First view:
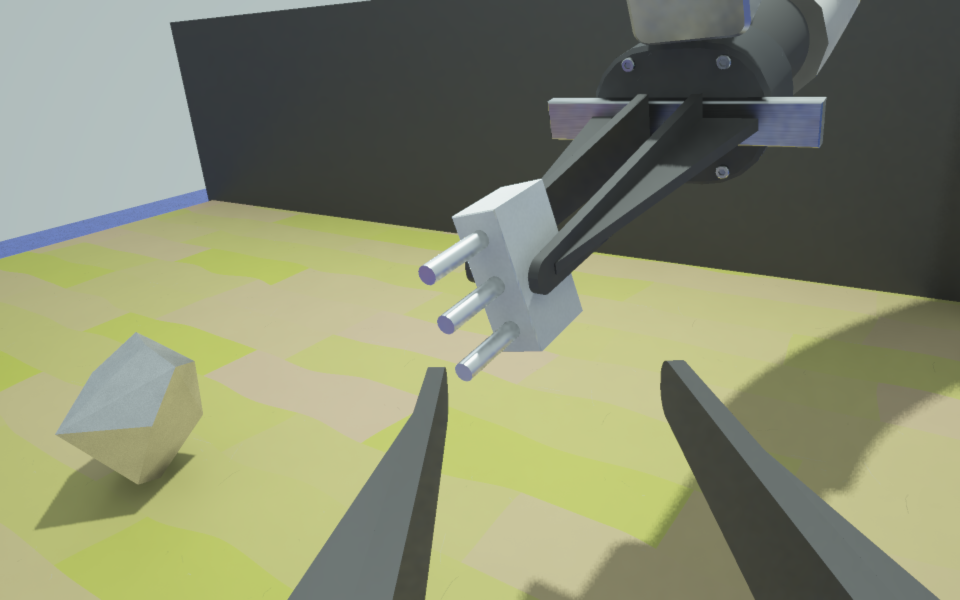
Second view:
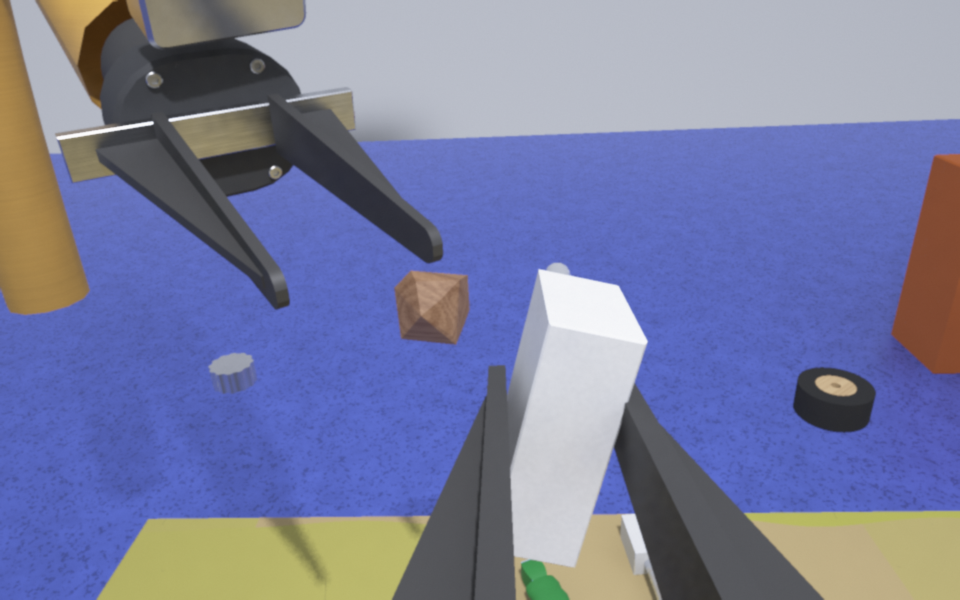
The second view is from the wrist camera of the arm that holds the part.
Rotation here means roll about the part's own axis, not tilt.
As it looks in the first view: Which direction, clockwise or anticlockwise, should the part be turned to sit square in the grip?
clockwise
